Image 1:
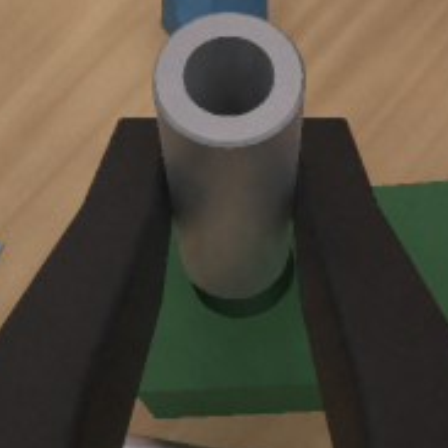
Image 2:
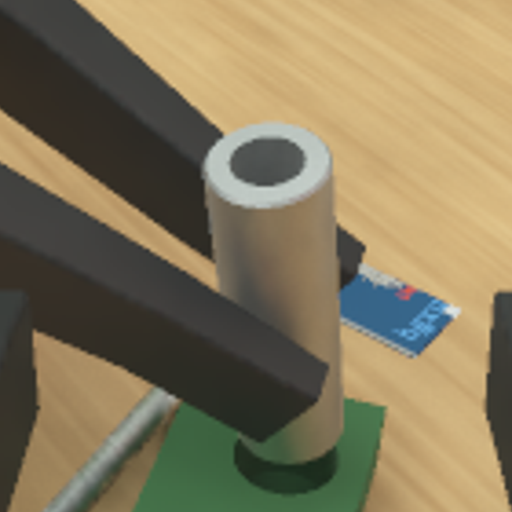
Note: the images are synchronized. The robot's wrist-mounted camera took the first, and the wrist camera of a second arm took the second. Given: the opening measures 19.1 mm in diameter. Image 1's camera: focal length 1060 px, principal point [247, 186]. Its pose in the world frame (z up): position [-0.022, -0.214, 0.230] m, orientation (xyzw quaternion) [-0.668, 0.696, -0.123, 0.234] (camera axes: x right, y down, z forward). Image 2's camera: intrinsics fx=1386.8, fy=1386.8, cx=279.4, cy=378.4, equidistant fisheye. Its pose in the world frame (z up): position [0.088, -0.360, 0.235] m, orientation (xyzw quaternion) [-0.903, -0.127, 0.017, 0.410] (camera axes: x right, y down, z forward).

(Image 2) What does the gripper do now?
Swing the grasped tube's top 7° right and 8° farther from the camera, pivoting on its leading end. Then push it straight in.
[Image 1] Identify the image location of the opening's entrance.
[242, 268]
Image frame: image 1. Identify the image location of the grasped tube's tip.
[234, 246]
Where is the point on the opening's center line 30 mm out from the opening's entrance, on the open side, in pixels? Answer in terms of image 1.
[210, 188]
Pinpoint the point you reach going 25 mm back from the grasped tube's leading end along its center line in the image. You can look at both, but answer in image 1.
[232, 189]
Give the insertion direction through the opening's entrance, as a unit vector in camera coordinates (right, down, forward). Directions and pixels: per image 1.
[0.16, 0.48, 0.86]
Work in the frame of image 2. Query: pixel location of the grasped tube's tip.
[290, 421]
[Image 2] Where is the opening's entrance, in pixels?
[286, 456]
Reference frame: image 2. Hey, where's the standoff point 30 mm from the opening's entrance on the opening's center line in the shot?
[300, 328]
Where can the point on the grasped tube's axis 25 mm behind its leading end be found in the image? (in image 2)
[282, 324]
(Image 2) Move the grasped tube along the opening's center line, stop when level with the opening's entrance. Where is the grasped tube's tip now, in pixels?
[286, 456]
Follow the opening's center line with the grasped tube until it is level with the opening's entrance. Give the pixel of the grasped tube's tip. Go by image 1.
[242, 268]
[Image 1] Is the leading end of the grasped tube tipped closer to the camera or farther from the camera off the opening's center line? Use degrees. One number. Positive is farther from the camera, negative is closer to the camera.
8
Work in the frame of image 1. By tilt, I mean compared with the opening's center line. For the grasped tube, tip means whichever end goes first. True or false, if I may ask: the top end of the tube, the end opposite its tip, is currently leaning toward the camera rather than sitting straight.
True
